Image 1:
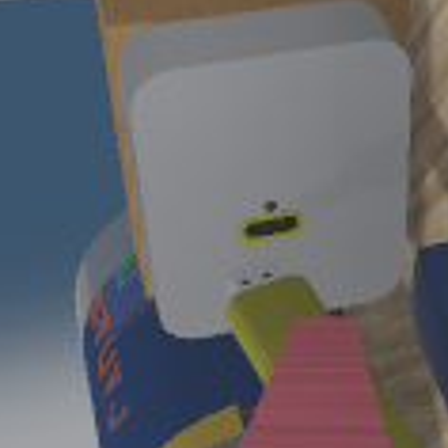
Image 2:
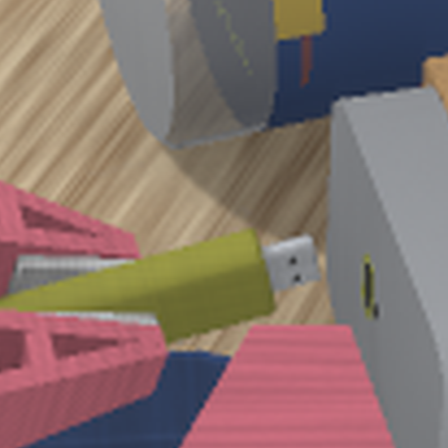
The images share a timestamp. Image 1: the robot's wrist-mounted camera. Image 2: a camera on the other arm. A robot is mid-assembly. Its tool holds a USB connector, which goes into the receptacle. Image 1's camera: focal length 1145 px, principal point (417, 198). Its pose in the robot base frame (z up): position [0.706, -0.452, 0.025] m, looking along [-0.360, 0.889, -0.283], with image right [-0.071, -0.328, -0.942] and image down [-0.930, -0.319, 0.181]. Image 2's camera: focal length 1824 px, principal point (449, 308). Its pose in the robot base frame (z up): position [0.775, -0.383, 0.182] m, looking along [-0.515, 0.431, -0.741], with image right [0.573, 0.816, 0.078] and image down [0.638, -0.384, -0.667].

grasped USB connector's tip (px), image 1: (248, 271)
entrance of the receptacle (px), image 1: (271, 226)
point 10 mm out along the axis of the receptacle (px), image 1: (287, 265)
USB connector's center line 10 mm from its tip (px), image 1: (274, 311)
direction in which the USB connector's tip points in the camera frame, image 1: [-0.49, -0.56, 0.67]
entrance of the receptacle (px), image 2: (368, 287)
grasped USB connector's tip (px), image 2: (316, 256)
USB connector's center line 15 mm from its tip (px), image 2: (209, 286)
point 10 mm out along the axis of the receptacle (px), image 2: (298, 300)
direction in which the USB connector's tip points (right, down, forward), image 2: [0.96, -0.27, 0.12]
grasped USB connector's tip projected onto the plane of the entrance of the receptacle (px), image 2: (365, 248)
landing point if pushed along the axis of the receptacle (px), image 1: (238, 244)
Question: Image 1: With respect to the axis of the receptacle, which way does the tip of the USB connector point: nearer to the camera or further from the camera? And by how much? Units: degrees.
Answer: 3° nearer
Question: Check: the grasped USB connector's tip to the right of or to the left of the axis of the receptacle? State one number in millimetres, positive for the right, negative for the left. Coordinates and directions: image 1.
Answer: -5.9
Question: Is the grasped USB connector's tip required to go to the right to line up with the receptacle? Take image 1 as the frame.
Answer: yes
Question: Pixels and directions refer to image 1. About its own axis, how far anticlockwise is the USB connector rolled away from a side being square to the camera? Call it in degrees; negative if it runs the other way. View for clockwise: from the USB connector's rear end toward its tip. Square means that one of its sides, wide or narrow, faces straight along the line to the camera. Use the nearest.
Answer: -21
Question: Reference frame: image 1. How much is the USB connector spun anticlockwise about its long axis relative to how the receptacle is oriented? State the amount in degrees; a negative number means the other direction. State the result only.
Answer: -1
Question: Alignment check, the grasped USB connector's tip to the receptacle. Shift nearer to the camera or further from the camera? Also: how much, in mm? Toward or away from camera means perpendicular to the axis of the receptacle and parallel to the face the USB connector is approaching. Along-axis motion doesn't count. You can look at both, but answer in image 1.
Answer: 1.0 mm nearer
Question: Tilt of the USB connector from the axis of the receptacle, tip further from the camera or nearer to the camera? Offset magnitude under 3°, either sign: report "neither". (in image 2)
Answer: nearer
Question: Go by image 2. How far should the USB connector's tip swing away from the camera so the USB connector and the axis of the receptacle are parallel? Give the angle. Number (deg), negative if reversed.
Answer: 8
